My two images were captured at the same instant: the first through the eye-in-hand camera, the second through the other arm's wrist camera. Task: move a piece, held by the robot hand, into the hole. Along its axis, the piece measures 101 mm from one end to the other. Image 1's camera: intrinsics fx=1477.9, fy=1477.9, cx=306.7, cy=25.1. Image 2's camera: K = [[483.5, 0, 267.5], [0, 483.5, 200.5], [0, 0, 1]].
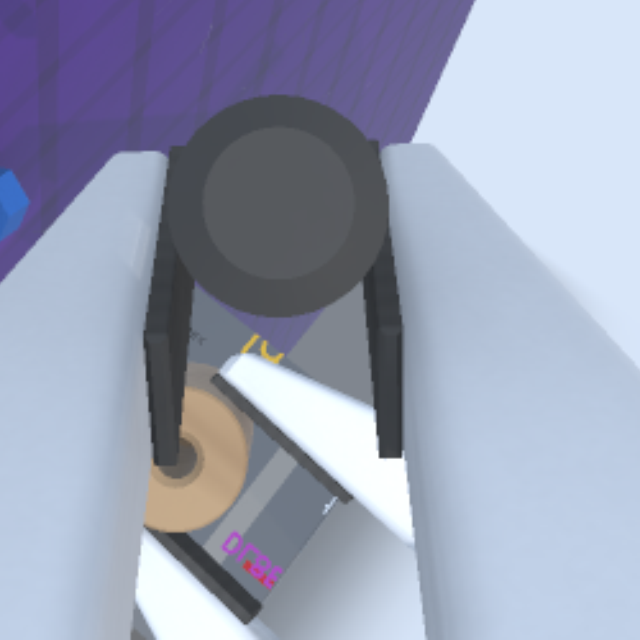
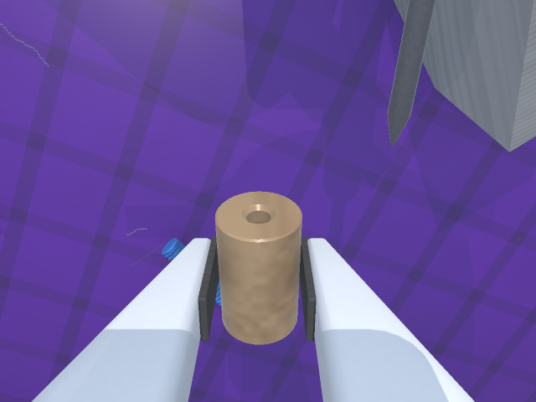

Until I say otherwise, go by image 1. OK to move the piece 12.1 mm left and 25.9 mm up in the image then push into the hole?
Not yet. That move goes the wrong way. Swing the piece's rear end 3 degrees down in the image, pivoting on its tip. Move the piece 12.1 mm left and 25.9 mm down in the image. Then slide it straight in.
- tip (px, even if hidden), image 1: (271, 252)
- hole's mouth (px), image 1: (175, 459)
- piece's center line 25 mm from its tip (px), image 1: (272, 246)
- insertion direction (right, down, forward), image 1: [-0.01, 0.13, 0.99]
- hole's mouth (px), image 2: (258, 213)
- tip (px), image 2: (392, 145)
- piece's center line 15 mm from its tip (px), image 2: (407, 73)
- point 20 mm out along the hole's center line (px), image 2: (257, 124)
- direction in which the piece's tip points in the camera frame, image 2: [-0.05, 0.85, 0.53]
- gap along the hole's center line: 11.8 mm
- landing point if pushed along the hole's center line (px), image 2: (384, 193)
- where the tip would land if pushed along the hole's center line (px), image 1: (273, 250)

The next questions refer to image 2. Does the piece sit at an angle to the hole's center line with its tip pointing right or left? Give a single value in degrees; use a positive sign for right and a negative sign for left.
-3
